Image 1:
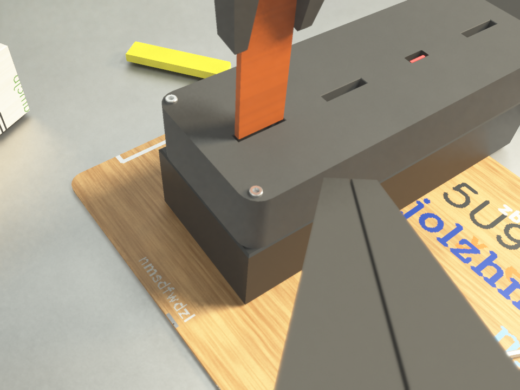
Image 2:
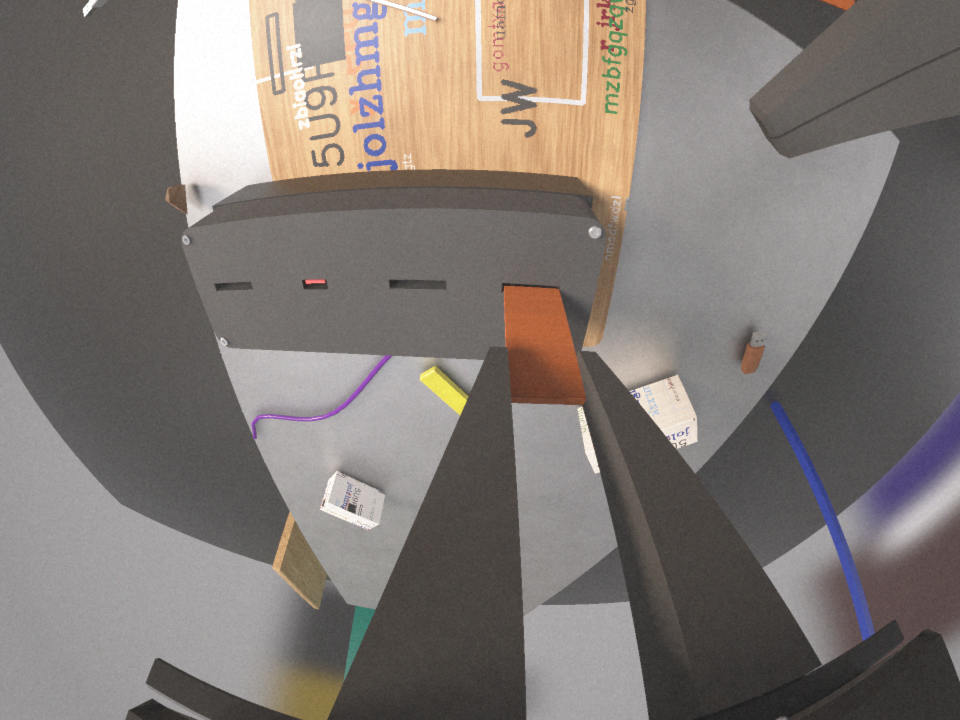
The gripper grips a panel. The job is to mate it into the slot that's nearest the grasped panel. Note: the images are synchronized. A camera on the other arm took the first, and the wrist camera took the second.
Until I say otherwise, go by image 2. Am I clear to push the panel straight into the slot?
Yes. It's lined up and straight, so push it straight in.
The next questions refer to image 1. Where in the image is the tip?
(259, 127)
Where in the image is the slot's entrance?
(259, 127)
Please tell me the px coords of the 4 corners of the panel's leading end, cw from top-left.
(234, 135), (279, 115), (283, 119), (238, 139)
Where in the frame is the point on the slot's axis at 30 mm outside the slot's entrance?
(263, 68)
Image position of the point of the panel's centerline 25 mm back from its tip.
(262, 78)
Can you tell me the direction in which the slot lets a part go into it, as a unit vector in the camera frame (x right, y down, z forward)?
[-0.05, 0.65, 0.76]
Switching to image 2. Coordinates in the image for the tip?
(531, 290)
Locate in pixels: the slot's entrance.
(531, 289)
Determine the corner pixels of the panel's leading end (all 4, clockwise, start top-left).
(504, 285), (558, 288), (557, 294), (503, 291)
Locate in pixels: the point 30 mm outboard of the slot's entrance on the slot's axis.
(537, 332)
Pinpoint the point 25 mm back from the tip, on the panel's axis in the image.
(536, 324)
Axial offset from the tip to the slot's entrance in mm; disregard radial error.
0.2 mm
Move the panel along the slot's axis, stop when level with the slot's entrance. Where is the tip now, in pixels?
(531, 289)
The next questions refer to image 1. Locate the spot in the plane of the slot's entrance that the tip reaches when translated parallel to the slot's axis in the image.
(259, 127)
